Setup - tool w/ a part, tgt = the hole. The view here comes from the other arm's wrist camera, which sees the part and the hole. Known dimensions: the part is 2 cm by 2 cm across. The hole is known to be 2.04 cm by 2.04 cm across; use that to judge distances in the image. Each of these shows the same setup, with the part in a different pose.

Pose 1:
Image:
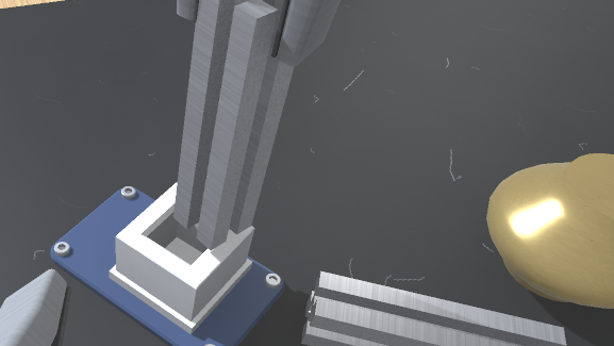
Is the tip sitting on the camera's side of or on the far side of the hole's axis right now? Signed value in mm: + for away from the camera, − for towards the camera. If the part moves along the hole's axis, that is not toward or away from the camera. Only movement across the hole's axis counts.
3

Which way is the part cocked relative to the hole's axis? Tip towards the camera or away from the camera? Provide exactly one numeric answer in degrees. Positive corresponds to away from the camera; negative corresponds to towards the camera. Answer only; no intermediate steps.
-2

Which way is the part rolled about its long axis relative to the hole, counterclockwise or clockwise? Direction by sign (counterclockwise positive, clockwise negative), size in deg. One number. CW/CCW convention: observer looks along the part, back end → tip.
-12

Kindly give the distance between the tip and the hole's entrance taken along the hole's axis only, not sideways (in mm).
4

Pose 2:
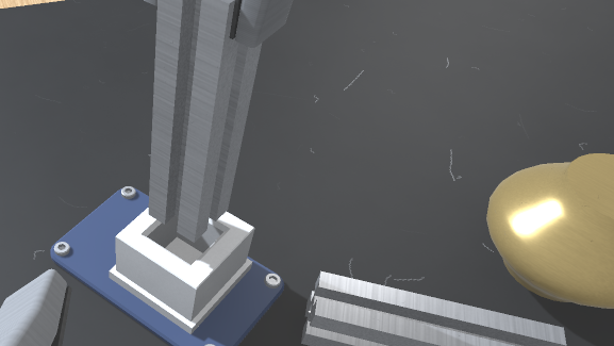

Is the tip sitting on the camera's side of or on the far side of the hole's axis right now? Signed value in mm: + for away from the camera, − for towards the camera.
0

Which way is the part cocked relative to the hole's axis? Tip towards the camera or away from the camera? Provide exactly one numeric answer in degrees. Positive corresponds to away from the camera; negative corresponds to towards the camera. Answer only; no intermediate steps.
0

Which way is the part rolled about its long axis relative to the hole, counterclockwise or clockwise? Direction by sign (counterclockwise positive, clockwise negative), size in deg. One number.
0

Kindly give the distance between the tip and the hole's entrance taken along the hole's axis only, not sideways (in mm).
10

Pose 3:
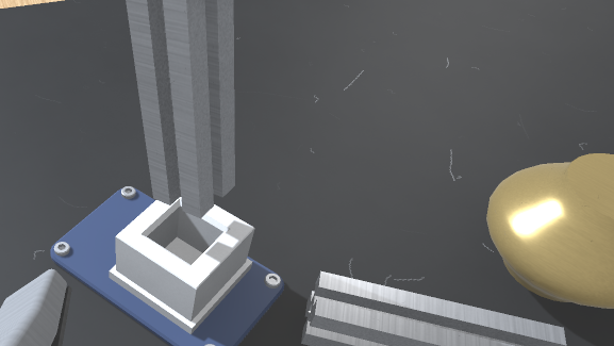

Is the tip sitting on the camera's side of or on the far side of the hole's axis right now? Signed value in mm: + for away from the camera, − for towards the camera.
2

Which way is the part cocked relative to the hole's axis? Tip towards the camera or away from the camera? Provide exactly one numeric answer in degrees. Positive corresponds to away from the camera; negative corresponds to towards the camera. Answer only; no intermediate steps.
-6

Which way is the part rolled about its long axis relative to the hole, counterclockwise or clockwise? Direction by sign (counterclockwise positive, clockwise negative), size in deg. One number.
0

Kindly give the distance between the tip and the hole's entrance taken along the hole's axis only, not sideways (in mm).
18

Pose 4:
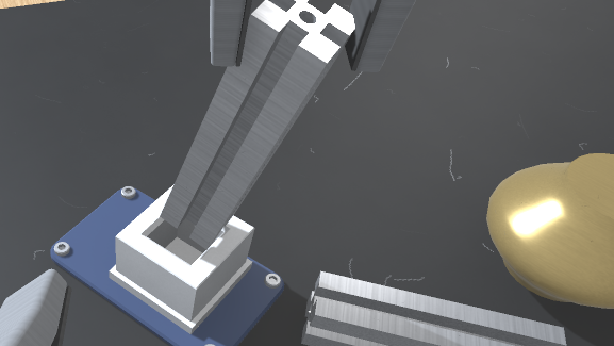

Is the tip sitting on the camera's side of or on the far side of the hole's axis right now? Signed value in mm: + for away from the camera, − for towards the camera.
0

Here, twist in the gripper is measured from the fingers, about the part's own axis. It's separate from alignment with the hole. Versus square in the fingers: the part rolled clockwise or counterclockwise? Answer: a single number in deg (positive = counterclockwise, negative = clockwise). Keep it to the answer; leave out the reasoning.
-32

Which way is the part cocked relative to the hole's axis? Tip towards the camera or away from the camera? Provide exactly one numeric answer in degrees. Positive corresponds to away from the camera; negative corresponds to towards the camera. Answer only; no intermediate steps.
7

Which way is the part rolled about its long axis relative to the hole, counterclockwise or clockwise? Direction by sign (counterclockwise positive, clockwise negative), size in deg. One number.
6

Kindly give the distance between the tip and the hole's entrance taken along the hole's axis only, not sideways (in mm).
10

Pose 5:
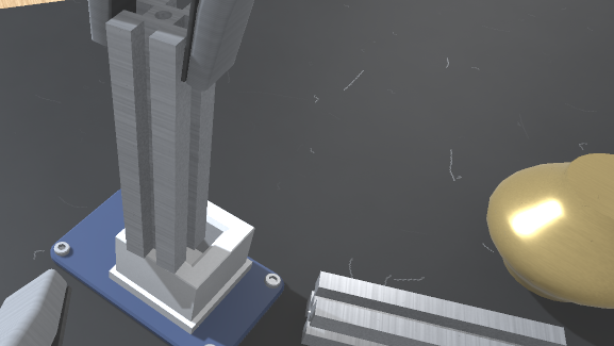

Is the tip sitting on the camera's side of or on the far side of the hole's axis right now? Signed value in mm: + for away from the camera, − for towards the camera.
-9

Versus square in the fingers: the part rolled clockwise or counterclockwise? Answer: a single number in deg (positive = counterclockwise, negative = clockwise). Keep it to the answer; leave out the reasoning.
0

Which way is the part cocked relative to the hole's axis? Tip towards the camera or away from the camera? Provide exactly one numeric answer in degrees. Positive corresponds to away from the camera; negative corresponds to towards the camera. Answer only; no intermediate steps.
-2

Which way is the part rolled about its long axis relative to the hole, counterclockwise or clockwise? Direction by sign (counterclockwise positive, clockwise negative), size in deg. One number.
5

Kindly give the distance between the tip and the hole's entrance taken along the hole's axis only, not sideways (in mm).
3

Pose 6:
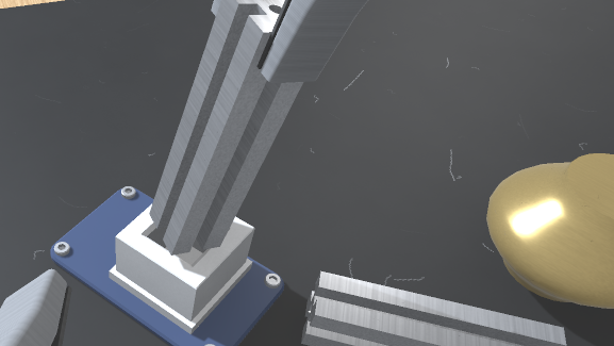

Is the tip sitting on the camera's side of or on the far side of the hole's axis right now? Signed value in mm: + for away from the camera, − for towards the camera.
-2

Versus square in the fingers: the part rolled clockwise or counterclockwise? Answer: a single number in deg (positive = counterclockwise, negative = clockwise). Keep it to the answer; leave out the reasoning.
0

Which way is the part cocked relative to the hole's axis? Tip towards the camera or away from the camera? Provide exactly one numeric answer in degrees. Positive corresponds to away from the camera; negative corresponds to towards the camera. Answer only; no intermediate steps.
-4

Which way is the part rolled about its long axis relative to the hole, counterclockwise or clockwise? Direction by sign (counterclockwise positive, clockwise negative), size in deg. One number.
-28

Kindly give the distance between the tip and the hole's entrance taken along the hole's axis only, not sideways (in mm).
3

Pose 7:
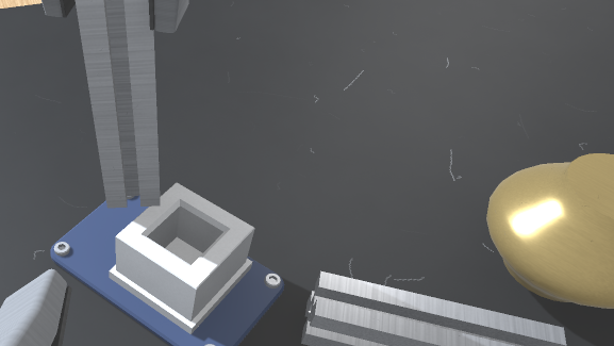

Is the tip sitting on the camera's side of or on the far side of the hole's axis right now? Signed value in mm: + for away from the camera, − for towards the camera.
20

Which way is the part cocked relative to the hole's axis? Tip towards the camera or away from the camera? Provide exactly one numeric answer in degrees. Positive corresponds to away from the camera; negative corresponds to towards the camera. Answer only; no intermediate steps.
3

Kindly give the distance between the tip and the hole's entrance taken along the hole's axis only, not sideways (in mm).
1

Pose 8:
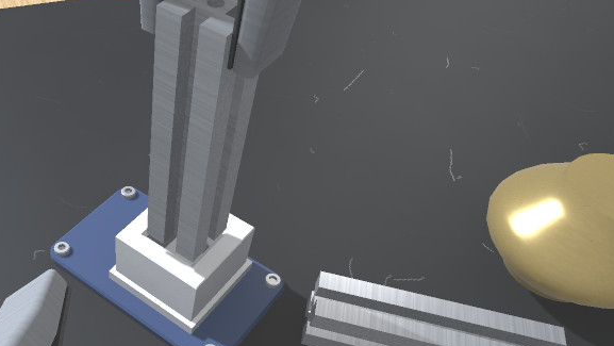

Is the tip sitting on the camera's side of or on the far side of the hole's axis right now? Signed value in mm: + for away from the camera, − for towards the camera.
-5

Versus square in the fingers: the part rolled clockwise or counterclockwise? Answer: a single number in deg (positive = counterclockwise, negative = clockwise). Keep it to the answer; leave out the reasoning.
0

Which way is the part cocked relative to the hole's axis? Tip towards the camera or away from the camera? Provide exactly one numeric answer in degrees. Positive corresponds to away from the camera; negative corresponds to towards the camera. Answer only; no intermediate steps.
0

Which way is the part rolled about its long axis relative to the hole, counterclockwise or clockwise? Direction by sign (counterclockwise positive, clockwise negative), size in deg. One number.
0

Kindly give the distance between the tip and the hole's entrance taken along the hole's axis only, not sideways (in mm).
6
